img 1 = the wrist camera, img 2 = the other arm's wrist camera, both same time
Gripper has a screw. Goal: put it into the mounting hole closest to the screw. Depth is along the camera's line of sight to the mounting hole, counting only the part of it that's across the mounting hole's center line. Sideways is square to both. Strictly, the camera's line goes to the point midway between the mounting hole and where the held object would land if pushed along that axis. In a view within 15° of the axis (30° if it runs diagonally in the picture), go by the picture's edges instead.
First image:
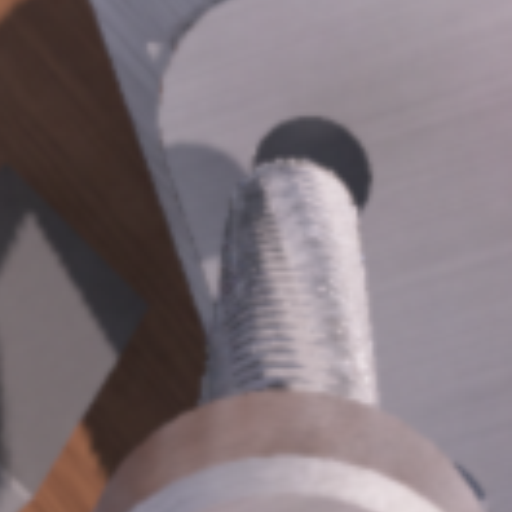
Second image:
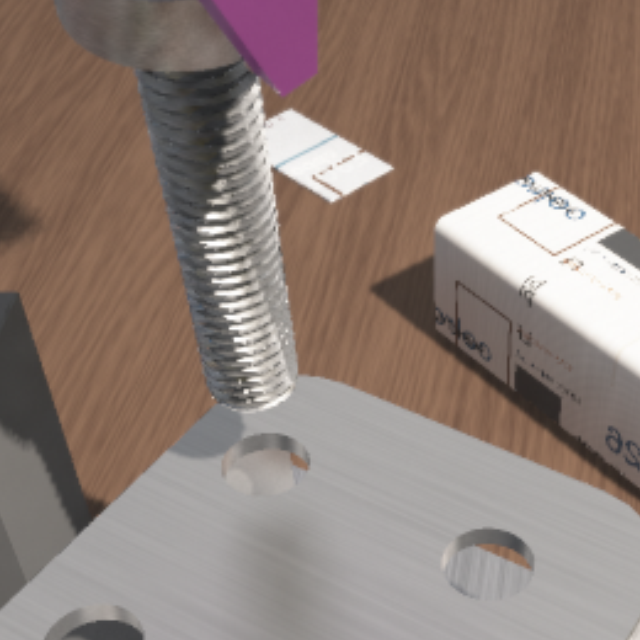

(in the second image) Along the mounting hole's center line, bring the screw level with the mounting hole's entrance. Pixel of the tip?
(265, 463)
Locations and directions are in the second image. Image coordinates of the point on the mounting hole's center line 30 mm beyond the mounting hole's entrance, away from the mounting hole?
(246, 338)
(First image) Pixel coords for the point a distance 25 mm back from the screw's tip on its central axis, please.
(290, 310)
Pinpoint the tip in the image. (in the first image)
(291, 221)
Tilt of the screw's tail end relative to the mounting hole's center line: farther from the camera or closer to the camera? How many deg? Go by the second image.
7.8° closer
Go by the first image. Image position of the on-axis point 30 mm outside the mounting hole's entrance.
(282, 245)
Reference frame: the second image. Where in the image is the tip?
(252, 378)
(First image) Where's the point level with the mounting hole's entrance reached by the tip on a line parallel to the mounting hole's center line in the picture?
(310, 176)
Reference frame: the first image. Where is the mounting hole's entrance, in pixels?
(310, 177)
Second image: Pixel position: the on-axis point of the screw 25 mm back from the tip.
(233, 273)
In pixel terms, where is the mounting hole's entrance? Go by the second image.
(265, 463)
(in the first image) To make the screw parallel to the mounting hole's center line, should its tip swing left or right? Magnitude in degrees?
7.6° right
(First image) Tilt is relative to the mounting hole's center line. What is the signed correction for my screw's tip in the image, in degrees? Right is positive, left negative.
7.6°
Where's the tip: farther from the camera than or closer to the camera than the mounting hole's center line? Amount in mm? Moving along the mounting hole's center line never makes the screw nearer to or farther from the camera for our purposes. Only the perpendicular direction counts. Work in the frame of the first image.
0 mm
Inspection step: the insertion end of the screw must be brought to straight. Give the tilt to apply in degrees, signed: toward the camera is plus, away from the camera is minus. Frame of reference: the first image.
-1.8°
